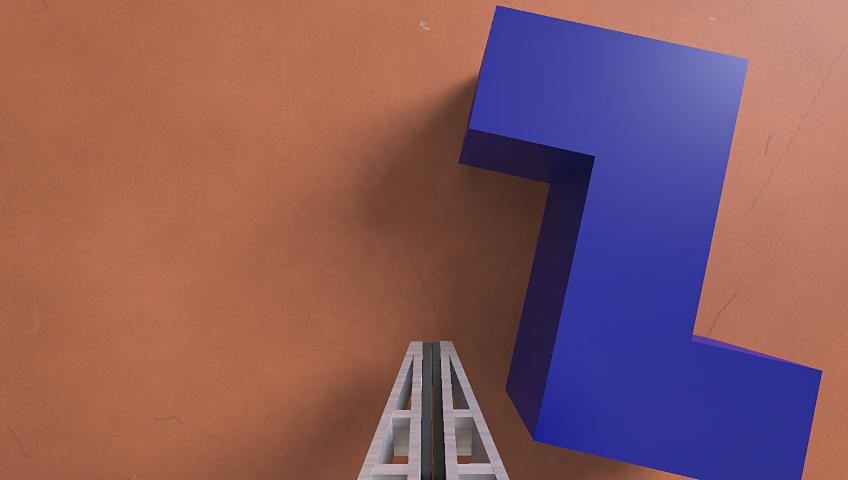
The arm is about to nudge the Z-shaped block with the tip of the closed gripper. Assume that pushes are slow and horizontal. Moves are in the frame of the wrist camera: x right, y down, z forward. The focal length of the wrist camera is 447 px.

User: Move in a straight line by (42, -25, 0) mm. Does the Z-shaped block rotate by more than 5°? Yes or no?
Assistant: Yes
